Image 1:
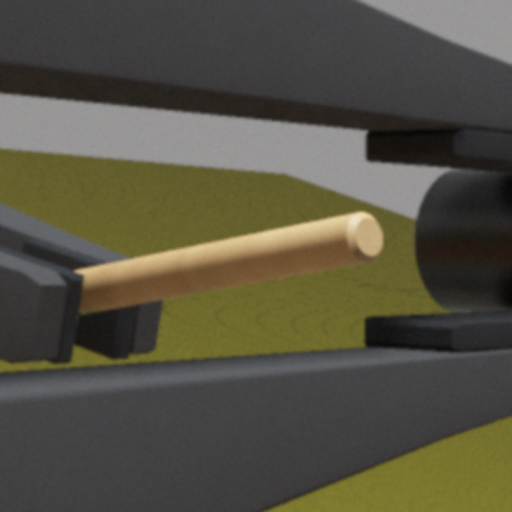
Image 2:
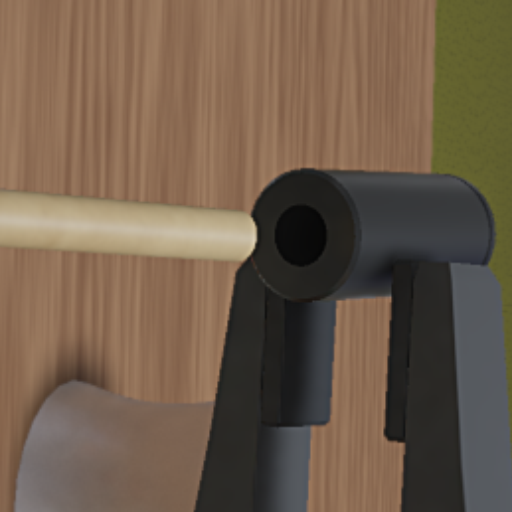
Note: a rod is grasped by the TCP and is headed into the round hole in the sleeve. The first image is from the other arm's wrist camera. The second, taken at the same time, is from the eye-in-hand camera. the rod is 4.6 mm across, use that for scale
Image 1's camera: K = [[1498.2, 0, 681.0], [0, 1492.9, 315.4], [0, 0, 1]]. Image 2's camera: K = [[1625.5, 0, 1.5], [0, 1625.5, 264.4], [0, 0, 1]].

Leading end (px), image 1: [369, 236]
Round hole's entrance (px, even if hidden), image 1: [455, 240]
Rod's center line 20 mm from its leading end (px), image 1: [216, 266]
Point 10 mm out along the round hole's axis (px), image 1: [365, 239]
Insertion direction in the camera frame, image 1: [0.88, 0.04, -0.47]
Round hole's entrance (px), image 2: [300, 235]
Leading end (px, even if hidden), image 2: [241, 236]
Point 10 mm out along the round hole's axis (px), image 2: [236, 236]
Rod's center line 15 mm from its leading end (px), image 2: [113, 226]
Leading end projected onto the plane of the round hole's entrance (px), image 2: [302, 235]
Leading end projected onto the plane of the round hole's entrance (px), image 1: [455, 237]

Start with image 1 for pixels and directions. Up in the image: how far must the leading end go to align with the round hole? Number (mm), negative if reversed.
0

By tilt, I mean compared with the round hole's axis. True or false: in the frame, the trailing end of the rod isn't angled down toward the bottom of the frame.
False

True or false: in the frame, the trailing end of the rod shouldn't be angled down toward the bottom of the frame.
True

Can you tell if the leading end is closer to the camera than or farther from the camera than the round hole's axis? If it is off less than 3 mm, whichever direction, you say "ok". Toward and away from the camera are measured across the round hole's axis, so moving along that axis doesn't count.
ok

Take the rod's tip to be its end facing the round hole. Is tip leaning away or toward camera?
toward

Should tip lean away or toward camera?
away
